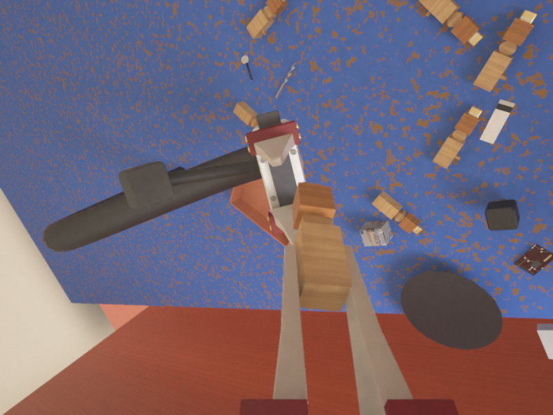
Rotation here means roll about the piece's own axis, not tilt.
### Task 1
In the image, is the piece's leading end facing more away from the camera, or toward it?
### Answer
Away
